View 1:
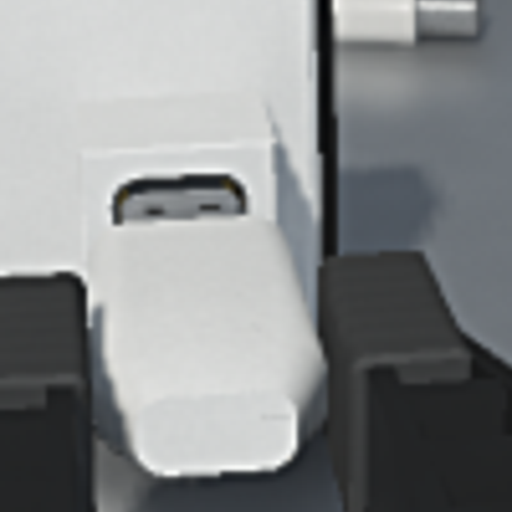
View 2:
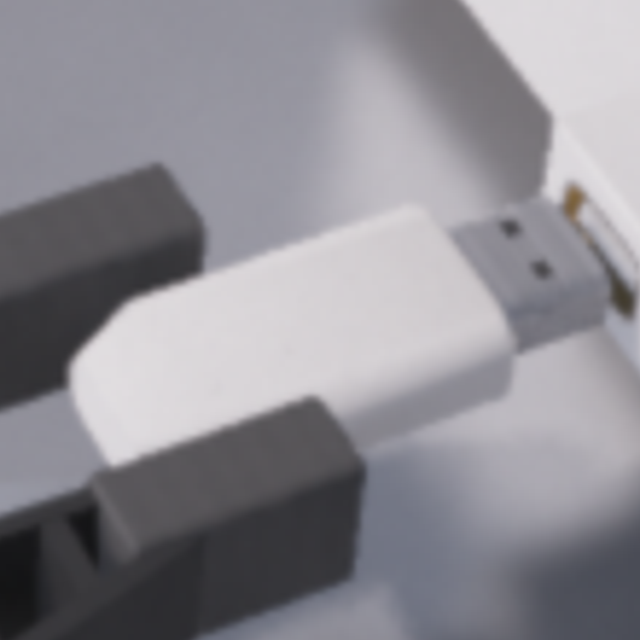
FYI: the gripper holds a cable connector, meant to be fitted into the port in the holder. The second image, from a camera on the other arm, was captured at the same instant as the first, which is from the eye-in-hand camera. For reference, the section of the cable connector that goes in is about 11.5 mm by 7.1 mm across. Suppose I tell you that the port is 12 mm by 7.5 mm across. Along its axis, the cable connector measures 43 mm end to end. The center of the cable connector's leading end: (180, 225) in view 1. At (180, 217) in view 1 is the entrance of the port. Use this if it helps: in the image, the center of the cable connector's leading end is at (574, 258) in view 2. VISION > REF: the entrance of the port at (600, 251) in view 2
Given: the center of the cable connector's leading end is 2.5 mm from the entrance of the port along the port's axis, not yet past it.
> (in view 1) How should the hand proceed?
It's lined up and straight, so slide it straight in.
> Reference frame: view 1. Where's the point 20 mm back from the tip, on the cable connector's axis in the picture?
(195, 309)
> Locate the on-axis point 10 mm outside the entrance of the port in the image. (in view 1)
(186, 256)
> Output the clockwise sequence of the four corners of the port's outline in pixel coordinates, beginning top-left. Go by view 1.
(115, 184), (241, 176), (243, 250), (119, 258)
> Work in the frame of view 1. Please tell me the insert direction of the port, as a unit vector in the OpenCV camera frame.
[0.10, -0.27, 0.96]
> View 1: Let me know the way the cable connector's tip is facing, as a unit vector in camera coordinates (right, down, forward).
[0.10, -0.27, 0.96]
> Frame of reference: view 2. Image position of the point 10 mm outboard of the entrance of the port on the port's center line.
(496, 288)
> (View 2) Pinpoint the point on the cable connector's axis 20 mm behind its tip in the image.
(363, 334)
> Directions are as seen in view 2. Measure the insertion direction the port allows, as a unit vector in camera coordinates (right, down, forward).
[0.88, -0.30, 0.36]
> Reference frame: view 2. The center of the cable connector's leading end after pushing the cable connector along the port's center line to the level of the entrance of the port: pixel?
(600, 249)
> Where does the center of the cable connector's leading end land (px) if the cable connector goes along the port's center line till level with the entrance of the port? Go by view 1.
(179, 216)
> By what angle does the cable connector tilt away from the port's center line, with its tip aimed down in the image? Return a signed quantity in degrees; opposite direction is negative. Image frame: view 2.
-0.2
